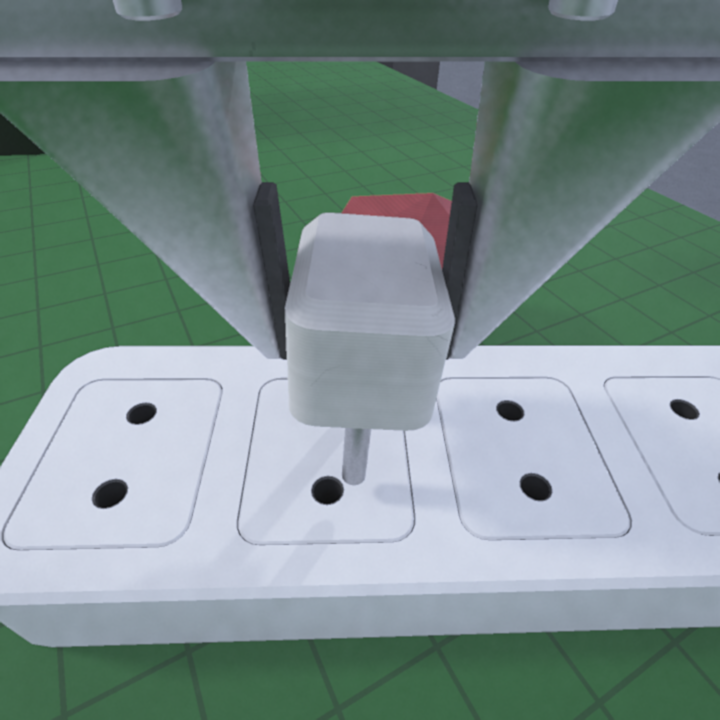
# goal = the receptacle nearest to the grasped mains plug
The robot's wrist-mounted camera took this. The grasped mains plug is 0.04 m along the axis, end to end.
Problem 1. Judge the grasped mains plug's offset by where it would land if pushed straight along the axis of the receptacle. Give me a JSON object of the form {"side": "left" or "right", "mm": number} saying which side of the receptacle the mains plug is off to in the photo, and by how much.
{"side": "right", "mm": 5}
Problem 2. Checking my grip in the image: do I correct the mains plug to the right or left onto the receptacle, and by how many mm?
Left, 5 mm
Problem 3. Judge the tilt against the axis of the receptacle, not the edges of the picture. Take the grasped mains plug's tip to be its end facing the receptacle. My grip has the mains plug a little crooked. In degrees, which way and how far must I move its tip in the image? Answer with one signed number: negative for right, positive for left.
-3°
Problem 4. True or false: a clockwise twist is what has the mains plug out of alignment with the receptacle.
True
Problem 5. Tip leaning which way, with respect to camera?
Toward the camera.
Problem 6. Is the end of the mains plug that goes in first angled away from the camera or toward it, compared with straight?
toward
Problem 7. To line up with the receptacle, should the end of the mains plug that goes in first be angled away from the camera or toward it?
away
